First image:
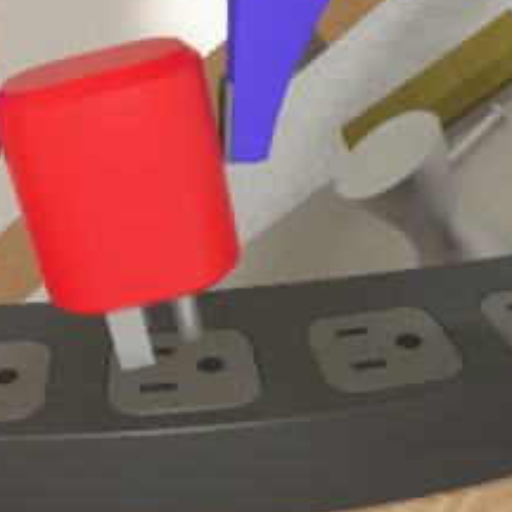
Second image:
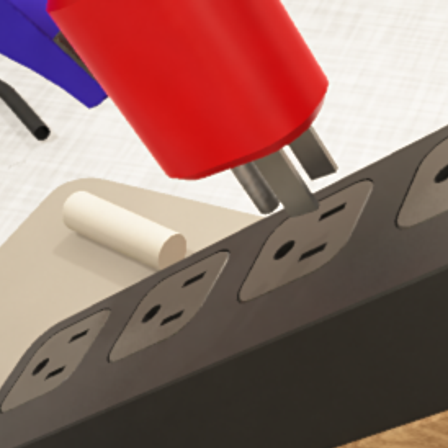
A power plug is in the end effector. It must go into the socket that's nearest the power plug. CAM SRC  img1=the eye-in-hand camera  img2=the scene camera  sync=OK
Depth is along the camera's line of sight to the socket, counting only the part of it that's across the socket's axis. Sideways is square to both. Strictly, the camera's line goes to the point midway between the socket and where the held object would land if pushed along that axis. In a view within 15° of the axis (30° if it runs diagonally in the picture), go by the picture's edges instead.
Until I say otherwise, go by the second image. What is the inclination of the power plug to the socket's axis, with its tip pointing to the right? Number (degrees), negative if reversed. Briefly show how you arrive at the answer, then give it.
Tip at (295, 200)
30 mm back along its center line: (209, 72)
If it were straight, that would be at (190, 84)
The difference has a component of 21.5 px to the right
At about 5.41 px/mm, that's 21.5 / 5.41 = 4.0 mm
Its back end leans asin(4.0 / 30) = 8° that way, so its tip points to the left
=> -8
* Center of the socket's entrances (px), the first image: (182, 367)
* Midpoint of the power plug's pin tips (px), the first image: (163, 341)
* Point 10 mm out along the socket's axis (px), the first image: (180, 326)
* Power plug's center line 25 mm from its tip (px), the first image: (134, 231)
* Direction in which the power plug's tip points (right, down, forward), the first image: [0.24, 0.92, 0.32]
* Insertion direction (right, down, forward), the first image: [0.09, 0.95, 0.30]
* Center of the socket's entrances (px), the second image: (304, 240)
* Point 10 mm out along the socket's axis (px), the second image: (272, 204)
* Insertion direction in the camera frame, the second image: [0.59, 0.65, 0.48]
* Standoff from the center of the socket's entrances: 7.7 mm
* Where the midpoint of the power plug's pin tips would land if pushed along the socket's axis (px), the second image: (319, 228)
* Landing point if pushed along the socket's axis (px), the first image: (165, 373)
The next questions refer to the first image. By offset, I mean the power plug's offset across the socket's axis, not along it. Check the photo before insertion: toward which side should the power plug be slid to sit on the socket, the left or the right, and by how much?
The right, 3.6 mm
